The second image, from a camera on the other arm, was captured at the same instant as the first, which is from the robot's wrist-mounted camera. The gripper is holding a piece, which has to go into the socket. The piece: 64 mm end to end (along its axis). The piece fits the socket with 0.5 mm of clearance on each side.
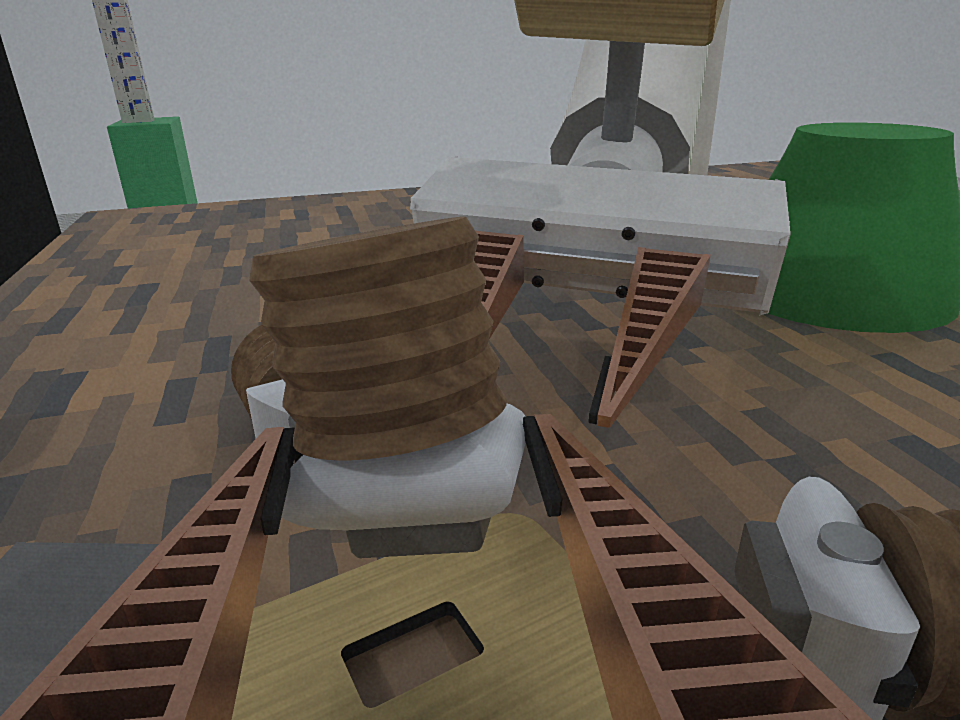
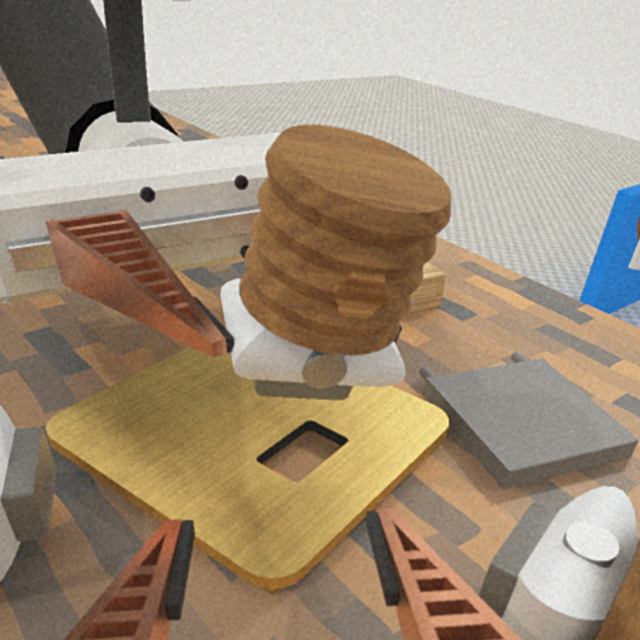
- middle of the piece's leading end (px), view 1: x=425, y=533
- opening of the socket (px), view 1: x=412, y=650
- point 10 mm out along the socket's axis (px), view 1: x=409, y=619
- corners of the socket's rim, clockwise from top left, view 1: x=338, y=648, x=450, y=598, x=487, y=651, x=366, y=711
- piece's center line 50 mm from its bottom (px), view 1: x=376, y=307
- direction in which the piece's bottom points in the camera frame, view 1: [0.17, 0.95, 0.25]
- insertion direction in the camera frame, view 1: [0.02, 0.90, 0.44]
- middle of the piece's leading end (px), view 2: x=297, y=379
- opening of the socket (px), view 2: x=303, y=449
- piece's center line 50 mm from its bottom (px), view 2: x=348, y=224
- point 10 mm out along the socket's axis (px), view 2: x=304, y=425
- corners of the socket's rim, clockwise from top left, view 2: x=253, y=459, x=309, y=418, x=350, y=439, x=296, y=484
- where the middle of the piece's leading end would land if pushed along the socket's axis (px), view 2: x=295, y=458
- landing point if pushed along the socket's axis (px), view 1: x=432, y=636
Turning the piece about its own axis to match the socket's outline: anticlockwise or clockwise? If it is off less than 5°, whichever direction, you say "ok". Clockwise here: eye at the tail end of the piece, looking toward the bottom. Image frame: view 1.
anticlockwise
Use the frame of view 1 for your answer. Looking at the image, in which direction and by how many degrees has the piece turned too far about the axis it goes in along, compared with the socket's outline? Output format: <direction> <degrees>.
clockwise 38.8
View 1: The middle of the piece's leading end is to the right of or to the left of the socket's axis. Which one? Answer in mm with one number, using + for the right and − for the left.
4.9
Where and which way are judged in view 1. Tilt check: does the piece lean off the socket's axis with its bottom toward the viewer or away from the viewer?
toward
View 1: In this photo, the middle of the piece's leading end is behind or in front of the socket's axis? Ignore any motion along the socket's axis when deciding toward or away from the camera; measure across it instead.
behind
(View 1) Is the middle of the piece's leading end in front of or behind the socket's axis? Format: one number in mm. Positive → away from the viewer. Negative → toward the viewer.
3.1
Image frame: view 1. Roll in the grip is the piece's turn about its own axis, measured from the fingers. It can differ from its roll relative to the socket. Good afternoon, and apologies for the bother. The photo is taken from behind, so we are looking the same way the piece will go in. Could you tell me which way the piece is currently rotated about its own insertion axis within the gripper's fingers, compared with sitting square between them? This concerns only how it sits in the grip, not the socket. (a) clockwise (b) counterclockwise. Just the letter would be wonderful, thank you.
a
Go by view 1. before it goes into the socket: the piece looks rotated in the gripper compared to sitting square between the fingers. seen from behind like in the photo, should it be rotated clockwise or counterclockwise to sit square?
counterclockwise
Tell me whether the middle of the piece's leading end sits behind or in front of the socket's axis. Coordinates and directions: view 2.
in front
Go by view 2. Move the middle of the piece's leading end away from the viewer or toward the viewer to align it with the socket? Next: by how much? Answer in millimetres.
away, 5.2 mm
